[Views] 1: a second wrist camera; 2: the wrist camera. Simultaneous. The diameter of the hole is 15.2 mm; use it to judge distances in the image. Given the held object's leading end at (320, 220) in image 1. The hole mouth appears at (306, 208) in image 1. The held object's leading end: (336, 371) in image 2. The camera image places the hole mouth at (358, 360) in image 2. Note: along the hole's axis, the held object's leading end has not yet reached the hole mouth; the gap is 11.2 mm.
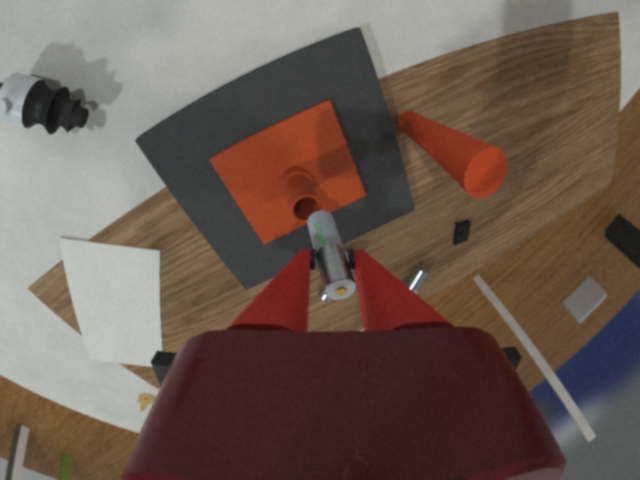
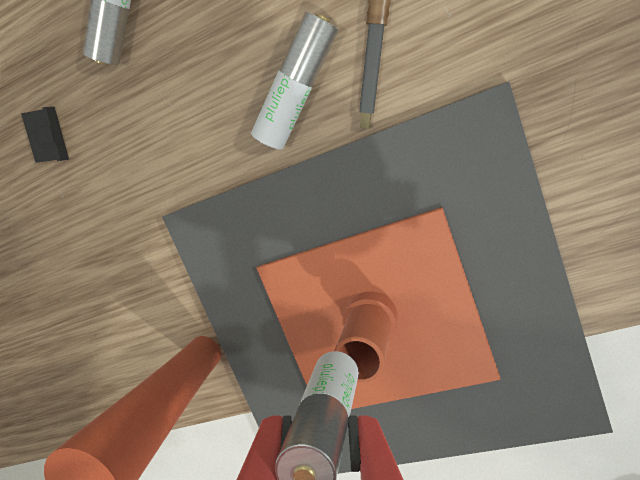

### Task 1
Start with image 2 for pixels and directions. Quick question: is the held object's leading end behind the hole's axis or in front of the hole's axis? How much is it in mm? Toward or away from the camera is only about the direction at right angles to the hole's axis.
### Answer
In front, 0.4 mm
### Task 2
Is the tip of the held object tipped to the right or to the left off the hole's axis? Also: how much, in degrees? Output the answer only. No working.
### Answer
Left, 1.8°
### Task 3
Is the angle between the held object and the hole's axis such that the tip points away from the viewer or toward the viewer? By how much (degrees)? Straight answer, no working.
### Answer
Away, 5.8°
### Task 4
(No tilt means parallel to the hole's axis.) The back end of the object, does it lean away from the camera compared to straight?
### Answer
No
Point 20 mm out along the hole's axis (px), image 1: (314, 227)
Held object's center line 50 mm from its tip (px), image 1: (340, 290)
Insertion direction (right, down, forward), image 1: [-0.24, -0.57, 0.78]
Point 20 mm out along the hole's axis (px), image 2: (347, 394)
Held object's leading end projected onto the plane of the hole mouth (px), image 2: (343, 353)
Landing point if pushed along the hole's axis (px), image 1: (315, 210)
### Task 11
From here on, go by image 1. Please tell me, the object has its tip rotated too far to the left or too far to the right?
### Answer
Too far to the right.
